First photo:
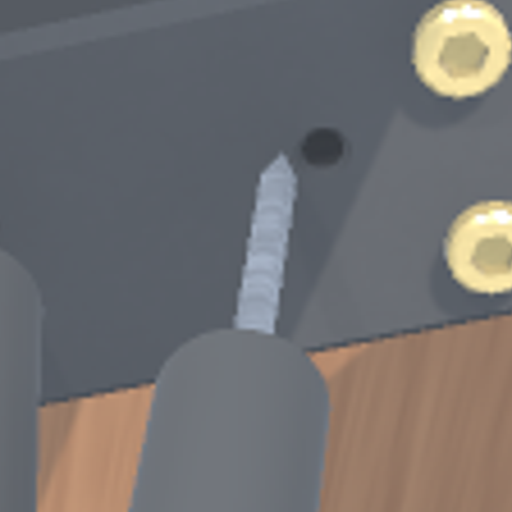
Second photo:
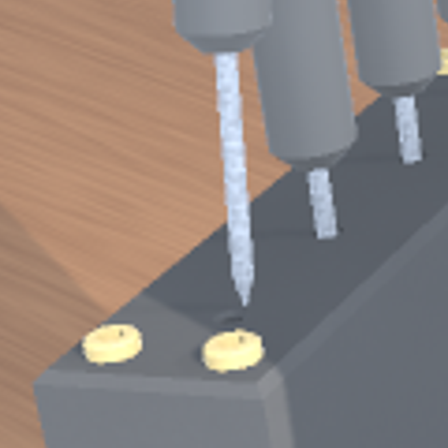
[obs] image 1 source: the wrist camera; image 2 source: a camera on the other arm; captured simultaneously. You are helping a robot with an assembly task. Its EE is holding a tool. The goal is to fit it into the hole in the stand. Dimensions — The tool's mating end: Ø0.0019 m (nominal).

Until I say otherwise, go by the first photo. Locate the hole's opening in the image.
(323, 153)

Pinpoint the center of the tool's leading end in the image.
(282, 155)

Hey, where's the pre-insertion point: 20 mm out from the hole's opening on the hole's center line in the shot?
(349, 347)

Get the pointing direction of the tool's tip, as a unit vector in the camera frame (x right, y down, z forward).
[0.13, -0.64, 0.76]

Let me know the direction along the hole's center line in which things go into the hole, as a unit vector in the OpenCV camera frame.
[0.00, -0.64, 0.77]

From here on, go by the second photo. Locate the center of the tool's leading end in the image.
(245, 305)

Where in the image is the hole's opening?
(230, 316)

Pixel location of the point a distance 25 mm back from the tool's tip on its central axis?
(223, 29)

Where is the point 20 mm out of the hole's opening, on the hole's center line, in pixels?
(192, 105)

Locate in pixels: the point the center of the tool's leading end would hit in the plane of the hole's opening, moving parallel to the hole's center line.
(245, 307)

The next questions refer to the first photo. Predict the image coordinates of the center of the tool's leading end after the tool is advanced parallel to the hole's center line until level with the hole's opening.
(282, 154)

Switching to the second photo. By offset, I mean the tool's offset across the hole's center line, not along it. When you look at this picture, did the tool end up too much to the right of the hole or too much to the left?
right

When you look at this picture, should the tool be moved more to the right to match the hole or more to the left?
left

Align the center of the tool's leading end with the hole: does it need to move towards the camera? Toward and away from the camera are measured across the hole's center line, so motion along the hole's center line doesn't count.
Yes

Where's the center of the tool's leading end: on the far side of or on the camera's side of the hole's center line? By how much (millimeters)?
Far side, 1.7 mm

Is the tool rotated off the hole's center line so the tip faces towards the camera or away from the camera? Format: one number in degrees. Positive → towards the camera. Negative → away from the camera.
5

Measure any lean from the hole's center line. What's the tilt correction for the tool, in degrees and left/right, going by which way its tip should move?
5° right

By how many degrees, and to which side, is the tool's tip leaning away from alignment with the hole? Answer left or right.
5 degrees, left
